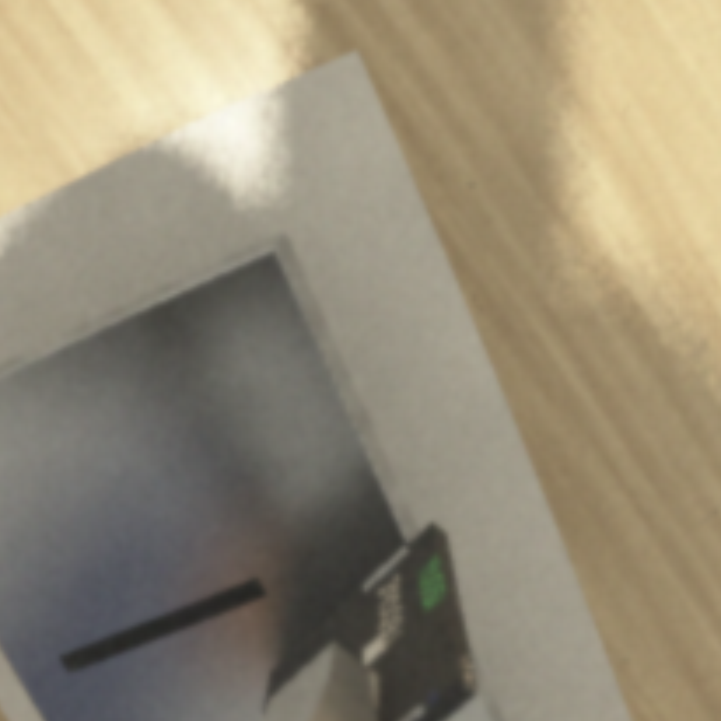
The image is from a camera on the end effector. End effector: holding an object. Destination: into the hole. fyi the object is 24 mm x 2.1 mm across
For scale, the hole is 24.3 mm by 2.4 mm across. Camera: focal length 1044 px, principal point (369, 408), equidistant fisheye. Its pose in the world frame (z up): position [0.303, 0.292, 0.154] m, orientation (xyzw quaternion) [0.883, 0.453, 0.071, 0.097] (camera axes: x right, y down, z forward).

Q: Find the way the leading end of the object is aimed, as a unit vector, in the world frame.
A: [0.01, 0.04, -1.00]
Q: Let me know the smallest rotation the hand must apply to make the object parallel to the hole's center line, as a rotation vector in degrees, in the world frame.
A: [-2, 0, 0]
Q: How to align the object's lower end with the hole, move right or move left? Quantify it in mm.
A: 20 mm left
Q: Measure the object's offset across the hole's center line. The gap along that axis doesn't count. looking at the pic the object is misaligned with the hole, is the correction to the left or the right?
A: to the left
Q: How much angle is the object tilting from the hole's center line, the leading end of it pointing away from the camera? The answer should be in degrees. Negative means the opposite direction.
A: -1
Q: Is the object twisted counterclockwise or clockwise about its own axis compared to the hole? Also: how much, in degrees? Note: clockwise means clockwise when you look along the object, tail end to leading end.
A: 22° counterclockwise
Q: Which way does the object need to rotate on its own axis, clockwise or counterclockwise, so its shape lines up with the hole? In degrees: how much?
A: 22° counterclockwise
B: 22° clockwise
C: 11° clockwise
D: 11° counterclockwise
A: B
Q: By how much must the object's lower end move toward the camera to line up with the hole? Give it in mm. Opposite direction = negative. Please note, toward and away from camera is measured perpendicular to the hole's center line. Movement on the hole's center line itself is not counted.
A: -7
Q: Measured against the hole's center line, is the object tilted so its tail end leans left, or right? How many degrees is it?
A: 2° left
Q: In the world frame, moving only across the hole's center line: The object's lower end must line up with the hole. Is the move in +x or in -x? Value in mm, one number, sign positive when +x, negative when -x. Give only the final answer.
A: -9
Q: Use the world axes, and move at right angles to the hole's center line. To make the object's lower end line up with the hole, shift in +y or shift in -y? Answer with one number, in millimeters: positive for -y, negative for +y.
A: 19
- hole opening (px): (159, 627)
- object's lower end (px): (356, 604)
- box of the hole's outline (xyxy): [58, 576, 267, 674]
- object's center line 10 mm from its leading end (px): (355, 649)
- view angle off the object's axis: 25°
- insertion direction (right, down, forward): [-0.04, -0.24, 0.97]
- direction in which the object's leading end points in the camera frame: [0.00, -0.25, 0.97]
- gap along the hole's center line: 2 mm
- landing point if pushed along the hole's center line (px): (355, 597)
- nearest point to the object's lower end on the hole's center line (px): (157, 634)
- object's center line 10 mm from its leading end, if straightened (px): (358, 648)
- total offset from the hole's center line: 21 mm
